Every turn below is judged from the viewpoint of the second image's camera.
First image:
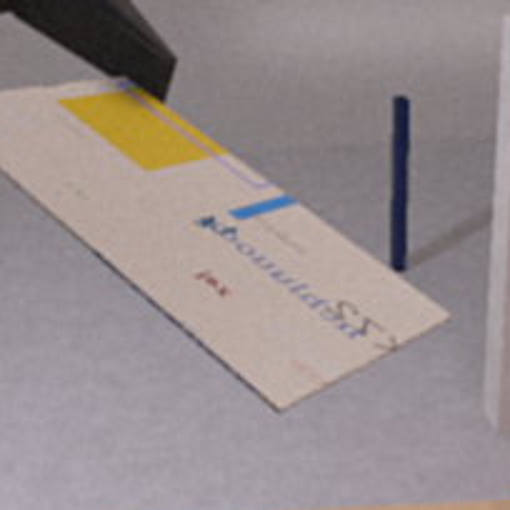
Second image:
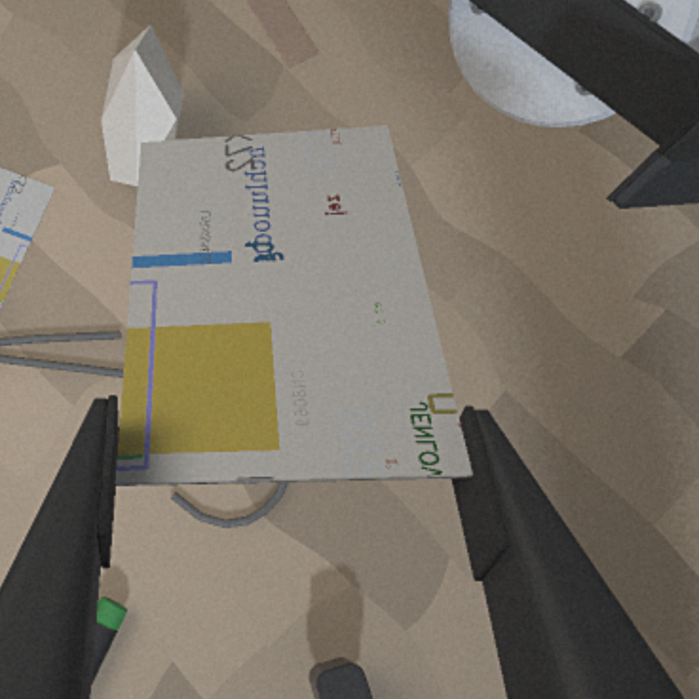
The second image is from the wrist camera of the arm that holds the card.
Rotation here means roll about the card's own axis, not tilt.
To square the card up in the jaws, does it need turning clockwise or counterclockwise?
clockwise
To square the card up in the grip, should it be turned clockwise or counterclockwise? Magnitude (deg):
clockwise, 7 deg
